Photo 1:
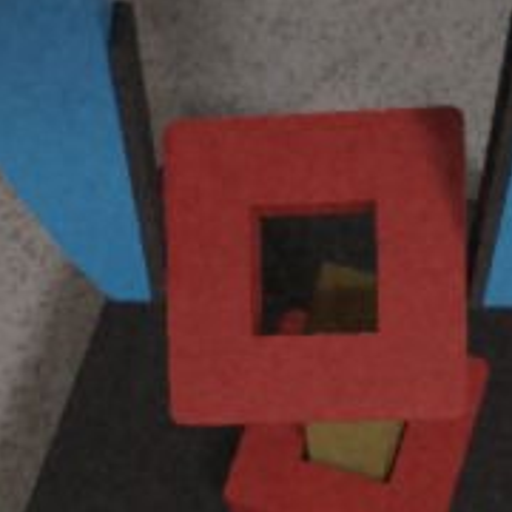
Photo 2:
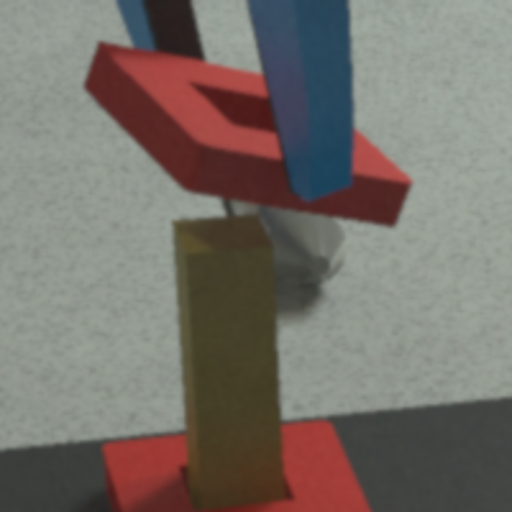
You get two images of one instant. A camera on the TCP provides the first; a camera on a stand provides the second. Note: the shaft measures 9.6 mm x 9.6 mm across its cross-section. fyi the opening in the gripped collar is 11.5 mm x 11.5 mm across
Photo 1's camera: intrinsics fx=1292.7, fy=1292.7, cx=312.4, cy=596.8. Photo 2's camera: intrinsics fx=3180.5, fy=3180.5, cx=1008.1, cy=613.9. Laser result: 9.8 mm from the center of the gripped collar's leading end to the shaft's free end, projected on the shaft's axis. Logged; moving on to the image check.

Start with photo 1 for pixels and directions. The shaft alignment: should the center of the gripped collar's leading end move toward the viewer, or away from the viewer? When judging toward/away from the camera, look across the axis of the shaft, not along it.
away
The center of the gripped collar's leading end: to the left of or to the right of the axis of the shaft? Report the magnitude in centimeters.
left, 0.32 cm
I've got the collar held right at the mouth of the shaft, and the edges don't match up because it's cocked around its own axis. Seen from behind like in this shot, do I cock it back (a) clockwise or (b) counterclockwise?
a
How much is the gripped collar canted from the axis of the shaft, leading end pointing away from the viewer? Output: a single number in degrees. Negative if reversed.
+21
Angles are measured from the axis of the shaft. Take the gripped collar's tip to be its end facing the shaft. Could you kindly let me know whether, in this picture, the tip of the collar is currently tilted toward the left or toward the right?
The tip is tilted toward the right.
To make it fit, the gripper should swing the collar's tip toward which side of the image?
Left
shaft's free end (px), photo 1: (355, 314)
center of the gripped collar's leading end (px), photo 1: (321, 277)
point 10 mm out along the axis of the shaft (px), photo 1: (355, 266)
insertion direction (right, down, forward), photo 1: [0.04, 0.24, 0.97]
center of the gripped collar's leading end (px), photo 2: (239, 158)
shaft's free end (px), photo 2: (222, 233)
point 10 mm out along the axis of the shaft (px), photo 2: (217, 149)
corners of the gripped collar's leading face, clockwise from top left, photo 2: (77, 86), (289, 126), (400, 230), (183, 193)
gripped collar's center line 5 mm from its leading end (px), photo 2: (254, 117)
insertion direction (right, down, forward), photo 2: [-0.07, 0.86, 0.50]
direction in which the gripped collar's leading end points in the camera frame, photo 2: [-0.40, 0.85, 0.33]
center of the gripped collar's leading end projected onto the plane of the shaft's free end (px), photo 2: (243, 241)
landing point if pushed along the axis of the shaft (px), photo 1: (324, 324)
